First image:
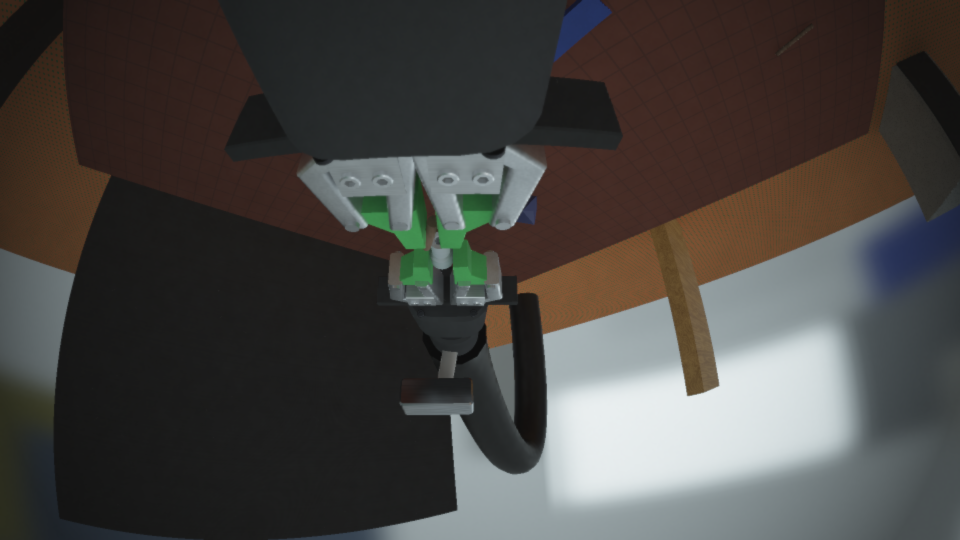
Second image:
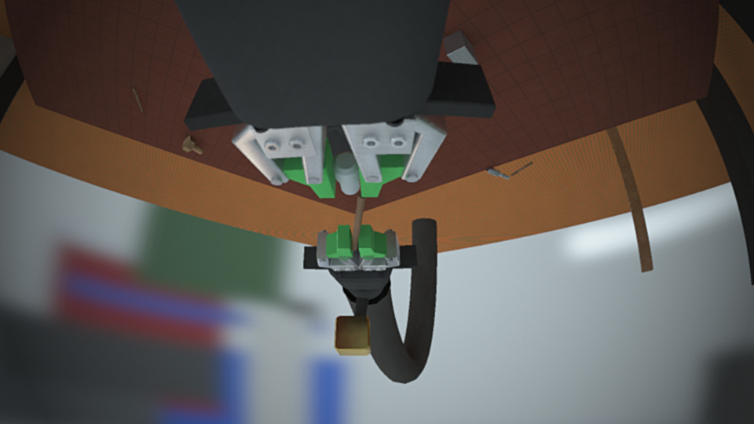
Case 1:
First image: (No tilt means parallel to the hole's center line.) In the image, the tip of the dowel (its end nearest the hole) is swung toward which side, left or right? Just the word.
left
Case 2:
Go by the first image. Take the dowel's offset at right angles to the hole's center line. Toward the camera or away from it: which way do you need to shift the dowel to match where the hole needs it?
Away
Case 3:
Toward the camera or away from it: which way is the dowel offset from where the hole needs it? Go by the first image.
Toward
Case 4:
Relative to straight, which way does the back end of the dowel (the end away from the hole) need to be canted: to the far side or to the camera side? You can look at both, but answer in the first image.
Far side
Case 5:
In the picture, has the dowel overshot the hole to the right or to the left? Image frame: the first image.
It has overshot to the left.
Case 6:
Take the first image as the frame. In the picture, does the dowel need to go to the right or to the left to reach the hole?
It needs to go to the right.
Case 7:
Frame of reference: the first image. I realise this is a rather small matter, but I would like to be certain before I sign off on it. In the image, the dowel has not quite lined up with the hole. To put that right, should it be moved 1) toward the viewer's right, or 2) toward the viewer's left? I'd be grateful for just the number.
1
